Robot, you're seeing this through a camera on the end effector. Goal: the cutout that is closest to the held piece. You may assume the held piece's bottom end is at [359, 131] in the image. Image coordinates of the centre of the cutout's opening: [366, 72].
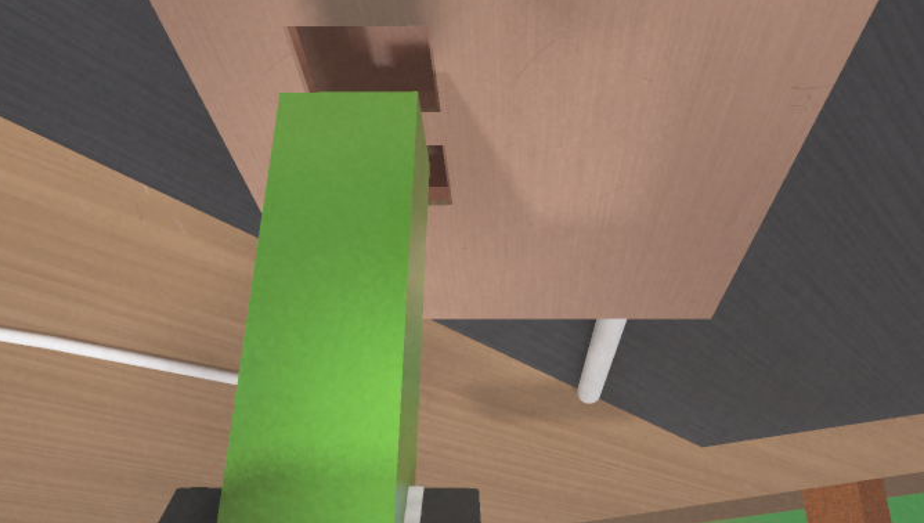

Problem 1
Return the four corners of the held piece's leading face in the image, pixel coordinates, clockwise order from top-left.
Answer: [279, 92], [417, 91], [429, 165], [308, 165]
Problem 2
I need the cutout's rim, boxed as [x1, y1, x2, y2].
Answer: [286, 28, 437, 110]
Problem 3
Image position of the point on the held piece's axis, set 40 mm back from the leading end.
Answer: [332, 423]
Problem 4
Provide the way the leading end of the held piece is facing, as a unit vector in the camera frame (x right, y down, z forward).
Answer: [0.00, -0.88, 0.47]
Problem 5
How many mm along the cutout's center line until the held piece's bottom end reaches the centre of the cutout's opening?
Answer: 10.0 mm
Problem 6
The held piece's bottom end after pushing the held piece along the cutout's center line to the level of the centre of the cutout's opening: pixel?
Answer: [365, 71]
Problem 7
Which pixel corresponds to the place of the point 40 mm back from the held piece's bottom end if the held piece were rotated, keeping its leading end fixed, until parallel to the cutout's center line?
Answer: [330, 423]
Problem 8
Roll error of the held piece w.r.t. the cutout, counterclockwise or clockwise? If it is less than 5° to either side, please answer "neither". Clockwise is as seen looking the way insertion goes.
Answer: neither
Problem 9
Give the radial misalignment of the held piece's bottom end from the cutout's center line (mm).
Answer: 0.2 mm
